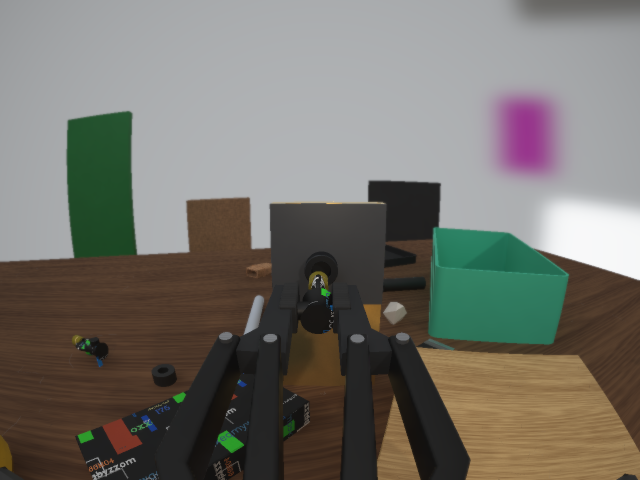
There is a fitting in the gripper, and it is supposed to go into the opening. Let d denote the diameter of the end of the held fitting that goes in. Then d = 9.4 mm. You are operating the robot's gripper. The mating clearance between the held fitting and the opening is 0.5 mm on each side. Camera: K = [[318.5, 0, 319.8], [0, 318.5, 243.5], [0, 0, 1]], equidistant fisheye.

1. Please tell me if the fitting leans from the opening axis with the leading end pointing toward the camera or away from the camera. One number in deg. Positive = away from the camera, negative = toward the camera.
-8
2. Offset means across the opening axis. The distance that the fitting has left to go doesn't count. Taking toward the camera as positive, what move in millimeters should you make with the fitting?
1 mm
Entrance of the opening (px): (321, 271)
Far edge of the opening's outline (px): (320, 280)
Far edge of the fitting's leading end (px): (318, 287)
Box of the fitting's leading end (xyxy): [309, 271, 327, 287]
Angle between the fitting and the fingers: 0 degrees
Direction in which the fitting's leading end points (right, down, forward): [0.00, -0.34, 0.94]
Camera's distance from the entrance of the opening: 17.0 cm
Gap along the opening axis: 0.011 m
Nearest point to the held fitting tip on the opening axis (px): (321, 277)
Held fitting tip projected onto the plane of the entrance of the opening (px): (318, 273)
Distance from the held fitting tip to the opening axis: 0.002 m
